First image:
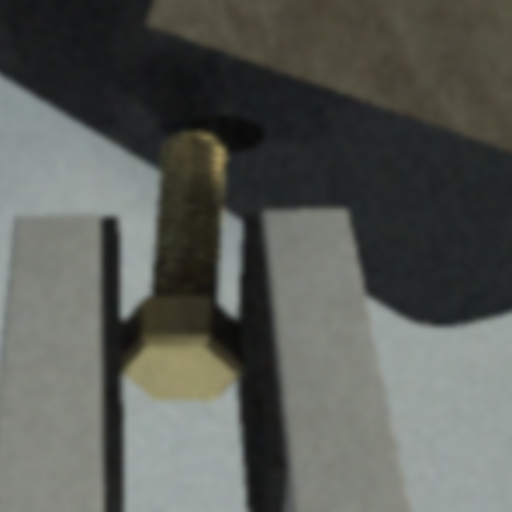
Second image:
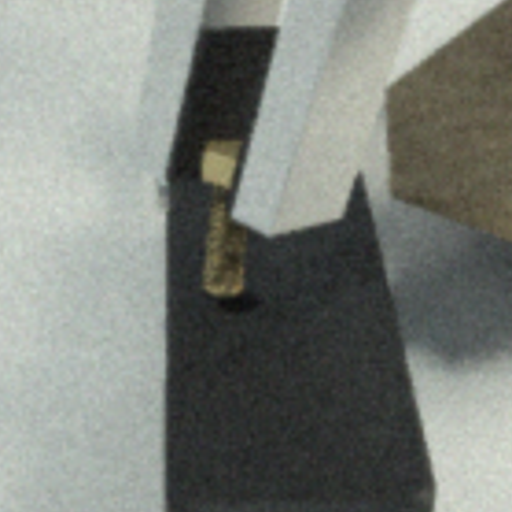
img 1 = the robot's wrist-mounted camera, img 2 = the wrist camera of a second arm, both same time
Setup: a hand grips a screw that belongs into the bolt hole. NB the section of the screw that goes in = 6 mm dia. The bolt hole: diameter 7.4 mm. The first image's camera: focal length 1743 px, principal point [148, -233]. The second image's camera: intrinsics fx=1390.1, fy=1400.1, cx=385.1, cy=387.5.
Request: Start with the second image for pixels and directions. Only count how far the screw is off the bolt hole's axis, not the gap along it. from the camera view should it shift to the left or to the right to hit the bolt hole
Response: to the right

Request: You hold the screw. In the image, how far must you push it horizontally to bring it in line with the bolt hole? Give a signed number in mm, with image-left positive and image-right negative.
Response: -2 mm

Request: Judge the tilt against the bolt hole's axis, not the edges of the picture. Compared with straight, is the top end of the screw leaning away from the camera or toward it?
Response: Away

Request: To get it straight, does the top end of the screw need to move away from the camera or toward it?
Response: Toward

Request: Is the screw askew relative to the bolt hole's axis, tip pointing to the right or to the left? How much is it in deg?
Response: 5° left
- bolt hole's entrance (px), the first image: [225, 134]
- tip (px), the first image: [193, 150]
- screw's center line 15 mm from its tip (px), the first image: [184, 295]
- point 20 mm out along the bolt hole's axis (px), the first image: [218, 349]
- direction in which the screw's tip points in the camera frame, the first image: [0.07, -0.65, 0.76]
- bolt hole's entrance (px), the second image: [237, 301]
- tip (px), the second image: [221, 288]
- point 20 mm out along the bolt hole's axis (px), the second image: [240, 185]
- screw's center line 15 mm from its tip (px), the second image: [232, 196]
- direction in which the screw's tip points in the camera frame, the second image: [-0.16, 0.88, 0.44]
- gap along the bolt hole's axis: 2 mm
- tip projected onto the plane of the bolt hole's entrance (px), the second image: [221, 296]
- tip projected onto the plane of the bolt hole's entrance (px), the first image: [194, 135]

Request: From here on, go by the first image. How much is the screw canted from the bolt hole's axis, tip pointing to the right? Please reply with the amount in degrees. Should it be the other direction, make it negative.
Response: 1
